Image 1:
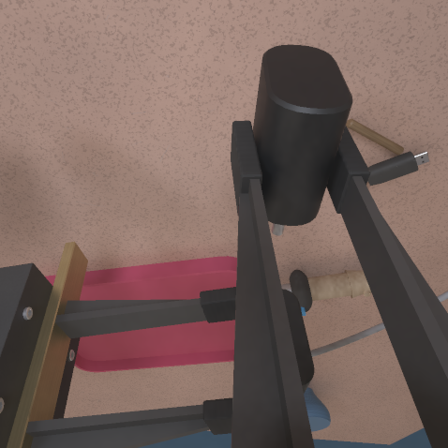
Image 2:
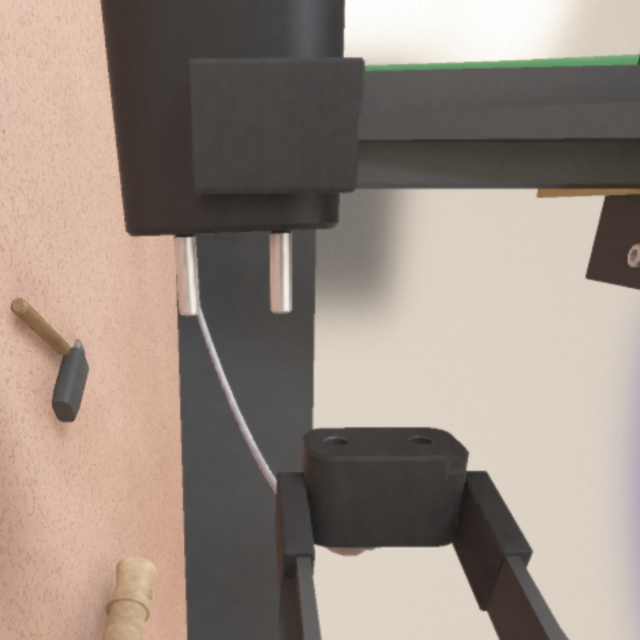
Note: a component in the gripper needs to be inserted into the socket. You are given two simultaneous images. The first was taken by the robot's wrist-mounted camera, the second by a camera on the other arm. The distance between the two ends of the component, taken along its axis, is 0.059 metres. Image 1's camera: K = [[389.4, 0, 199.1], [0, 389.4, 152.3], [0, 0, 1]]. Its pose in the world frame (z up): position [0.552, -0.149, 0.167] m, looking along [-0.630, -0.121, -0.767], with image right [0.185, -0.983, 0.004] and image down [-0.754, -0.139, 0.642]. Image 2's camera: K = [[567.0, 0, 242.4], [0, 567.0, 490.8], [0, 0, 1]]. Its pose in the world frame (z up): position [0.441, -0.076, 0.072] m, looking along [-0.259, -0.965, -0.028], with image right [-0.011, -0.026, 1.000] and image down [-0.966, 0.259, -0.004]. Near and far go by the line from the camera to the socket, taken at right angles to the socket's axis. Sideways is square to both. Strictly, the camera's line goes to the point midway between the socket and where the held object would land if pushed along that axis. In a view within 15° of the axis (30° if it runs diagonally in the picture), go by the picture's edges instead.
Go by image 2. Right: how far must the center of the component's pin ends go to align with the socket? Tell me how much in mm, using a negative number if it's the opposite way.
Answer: 31.9
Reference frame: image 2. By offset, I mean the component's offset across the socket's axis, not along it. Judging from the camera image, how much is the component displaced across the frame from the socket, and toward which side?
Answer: 31.9 mm toward the left
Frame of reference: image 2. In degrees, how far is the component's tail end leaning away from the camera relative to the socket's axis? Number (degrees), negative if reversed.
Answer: 0
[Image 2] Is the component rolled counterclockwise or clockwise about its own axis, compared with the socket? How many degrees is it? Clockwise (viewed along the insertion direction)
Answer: clockwise, 5°
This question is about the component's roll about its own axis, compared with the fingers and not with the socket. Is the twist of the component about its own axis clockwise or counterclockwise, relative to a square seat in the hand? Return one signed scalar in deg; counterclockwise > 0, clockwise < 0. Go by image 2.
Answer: -5
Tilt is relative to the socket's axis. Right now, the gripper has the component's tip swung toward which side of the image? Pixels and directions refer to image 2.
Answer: Right
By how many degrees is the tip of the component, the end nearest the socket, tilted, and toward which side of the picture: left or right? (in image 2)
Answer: 2° to the right
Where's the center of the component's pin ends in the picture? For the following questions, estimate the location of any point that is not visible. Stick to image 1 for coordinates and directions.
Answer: (274, 212)
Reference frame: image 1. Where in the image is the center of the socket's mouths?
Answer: (278, 329)
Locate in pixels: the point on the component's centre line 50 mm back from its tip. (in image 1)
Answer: (298, 99)
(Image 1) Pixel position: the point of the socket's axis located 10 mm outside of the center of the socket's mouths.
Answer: (282, 316)
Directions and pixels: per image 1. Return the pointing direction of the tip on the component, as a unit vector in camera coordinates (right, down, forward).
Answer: [-0.02, 0.78, 0.63]
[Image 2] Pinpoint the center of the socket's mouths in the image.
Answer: (379, 440)
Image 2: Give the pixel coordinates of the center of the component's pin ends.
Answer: (235, 313)
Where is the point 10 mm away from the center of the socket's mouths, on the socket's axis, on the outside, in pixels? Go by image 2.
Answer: (383, 396)
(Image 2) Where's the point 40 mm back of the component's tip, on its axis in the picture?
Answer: (226, 78)
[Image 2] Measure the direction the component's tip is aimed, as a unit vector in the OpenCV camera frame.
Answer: [0.04, 0.91, 0.41]
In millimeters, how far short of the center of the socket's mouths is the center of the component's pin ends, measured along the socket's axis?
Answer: 27.8 mm
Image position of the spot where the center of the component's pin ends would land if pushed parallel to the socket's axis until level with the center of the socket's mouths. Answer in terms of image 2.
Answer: (237, 441)
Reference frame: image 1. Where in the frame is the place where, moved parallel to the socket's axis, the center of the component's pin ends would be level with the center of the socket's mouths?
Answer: (265, 255)
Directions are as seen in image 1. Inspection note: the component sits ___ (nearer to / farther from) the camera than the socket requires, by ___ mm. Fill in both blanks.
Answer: Farther from, 29.7 mm
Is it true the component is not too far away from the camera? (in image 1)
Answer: No
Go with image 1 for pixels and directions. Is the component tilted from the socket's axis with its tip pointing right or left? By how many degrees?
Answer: right, 1°
